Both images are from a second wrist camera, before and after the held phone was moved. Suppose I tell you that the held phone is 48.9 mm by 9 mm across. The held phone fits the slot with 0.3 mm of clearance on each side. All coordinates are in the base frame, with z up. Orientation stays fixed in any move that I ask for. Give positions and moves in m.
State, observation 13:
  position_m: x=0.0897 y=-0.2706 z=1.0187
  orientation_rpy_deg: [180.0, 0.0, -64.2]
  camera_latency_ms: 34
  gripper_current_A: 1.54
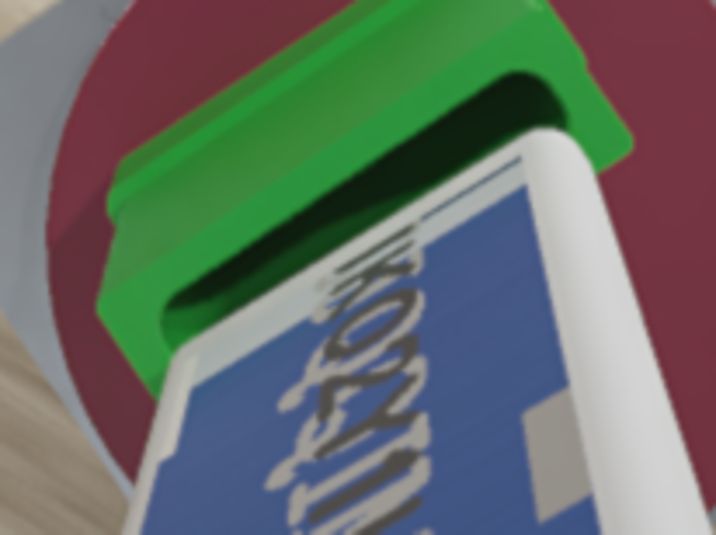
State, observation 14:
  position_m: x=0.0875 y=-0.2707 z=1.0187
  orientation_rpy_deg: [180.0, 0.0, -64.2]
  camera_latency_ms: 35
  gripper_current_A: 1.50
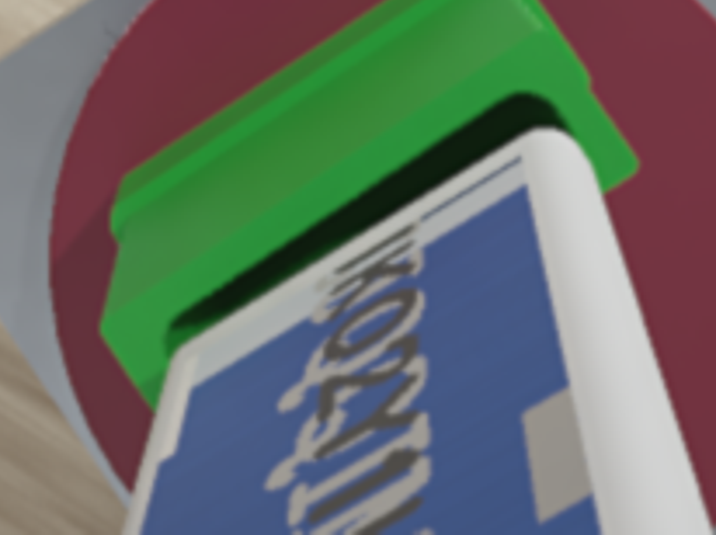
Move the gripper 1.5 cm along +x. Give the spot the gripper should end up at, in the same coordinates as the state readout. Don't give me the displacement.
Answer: x=0.1025 y=-0.2707 z=1.0187
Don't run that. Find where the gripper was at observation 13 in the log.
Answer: x=0.0897 y=-0.2706 z=1.0187
